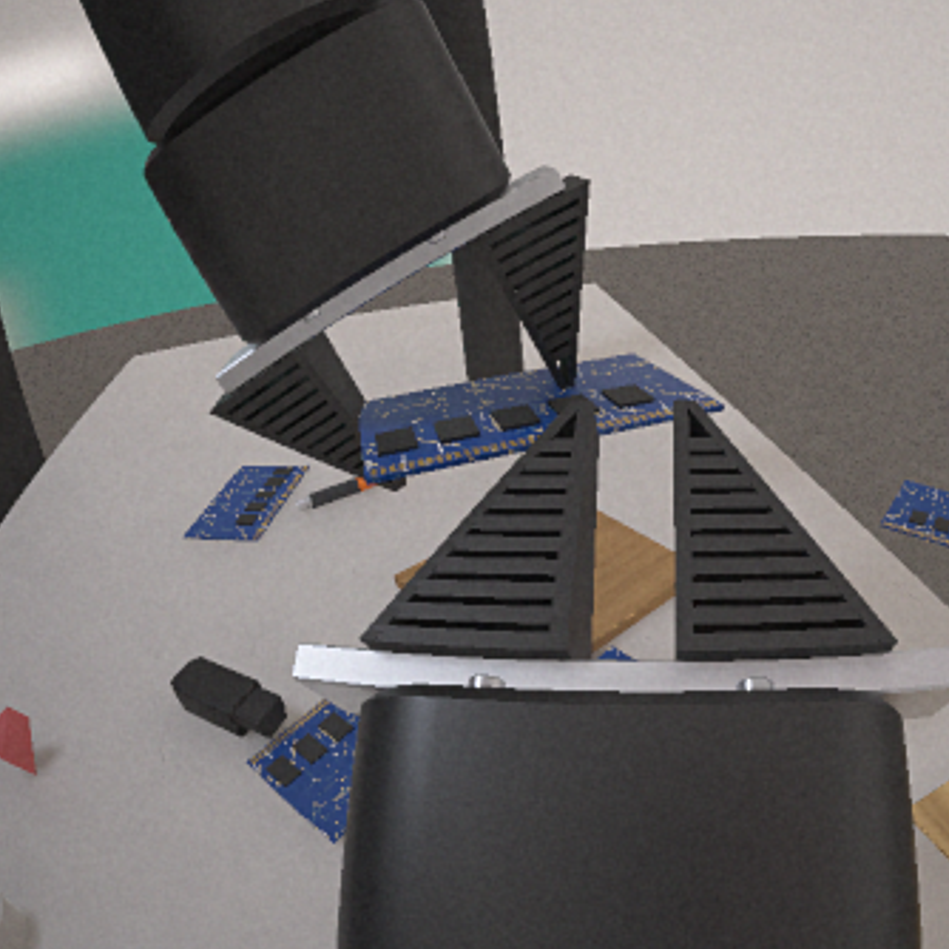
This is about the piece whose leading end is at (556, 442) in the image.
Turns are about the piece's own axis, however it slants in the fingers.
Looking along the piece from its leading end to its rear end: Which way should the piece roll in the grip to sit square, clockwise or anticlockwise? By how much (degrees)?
24 degrees anticlockwise

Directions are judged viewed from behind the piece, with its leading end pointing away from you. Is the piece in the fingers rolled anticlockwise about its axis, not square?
Yes

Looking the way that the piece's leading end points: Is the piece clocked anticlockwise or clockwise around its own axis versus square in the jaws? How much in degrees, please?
24 degrees anticlockwise

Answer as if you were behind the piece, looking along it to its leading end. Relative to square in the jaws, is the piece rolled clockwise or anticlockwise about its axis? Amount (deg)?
24 degrees anticlockwise
